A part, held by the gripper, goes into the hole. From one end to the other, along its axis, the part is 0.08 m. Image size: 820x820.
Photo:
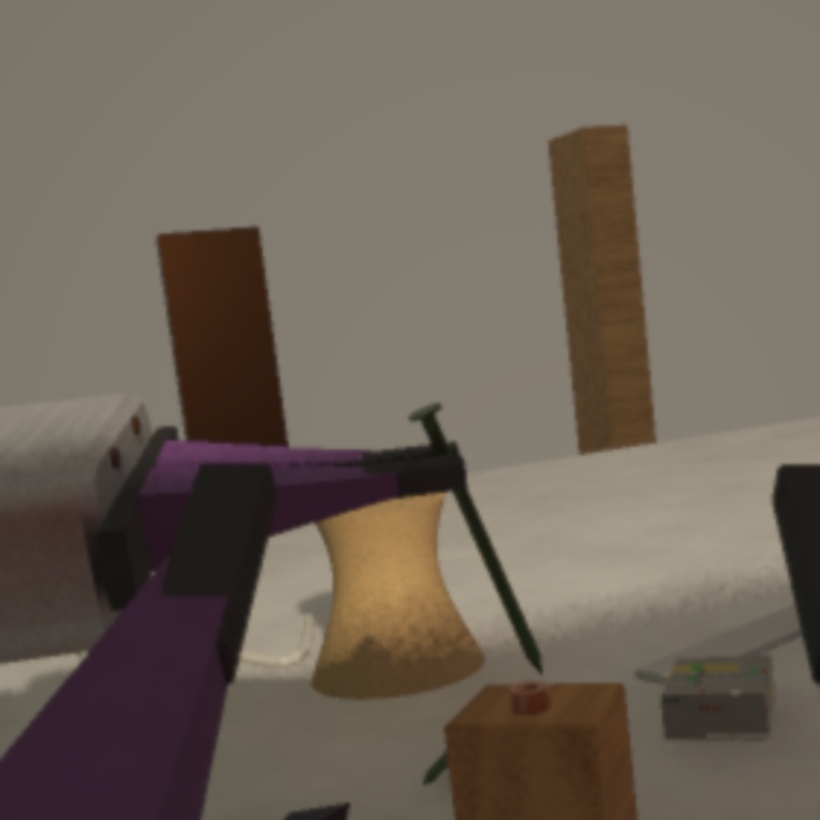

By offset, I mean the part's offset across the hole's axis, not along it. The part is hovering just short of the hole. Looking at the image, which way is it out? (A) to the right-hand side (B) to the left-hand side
A
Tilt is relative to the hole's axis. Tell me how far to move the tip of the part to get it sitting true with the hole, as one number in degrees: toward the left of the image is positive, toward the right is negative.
16°
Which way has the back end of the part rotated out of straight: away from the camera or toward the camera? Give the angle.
Toward the camera, 8°
